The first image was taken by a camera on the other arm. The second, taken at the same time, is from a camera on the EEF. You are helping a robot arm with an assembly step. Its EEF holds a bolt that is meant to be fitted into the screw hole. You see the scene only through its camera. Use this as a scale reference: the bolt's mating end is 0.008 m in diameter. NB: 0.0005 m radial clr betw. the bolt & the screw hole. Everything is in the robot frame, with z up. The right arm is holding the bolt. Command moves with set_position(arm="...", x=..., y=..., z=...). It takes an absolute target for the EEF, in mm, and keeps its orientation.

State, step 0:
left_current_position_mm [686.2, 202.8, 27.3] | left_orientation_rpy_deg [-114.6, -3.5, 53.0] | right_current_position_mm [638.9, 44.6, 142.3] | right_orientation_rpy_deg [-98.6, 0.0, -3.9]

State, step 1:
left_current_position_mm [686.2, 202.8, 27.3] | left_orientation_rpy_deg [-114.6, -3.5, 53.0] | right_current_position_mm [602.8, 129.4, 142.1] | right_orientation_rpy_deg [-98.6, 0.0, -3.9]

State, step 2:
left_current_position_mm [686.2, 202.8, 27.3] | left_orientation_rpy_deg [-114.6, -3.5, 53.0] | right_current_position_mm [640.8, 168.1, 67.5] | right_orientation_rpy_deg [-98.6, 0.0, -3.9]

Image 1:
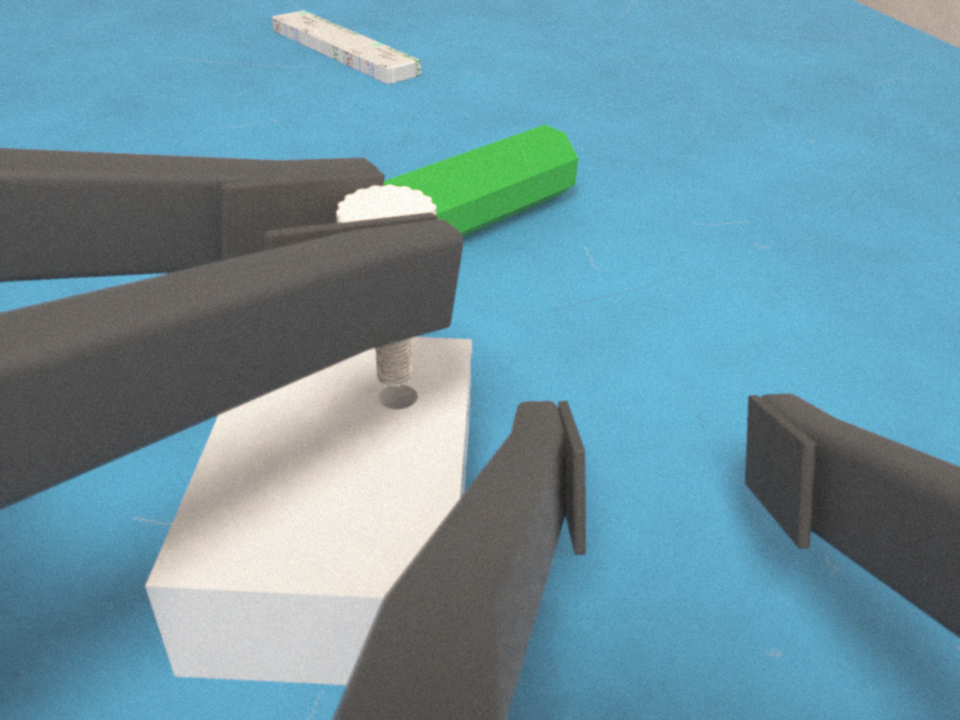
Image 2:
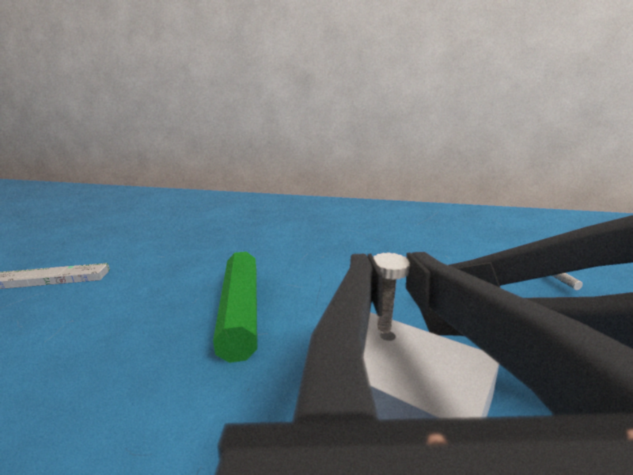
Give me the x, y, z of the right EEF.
[640.8, 168.1, 67.5]
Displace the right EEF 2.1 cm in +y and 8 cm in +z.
set_position(arm="right", x=640.8, y=189.1, z=147.5)
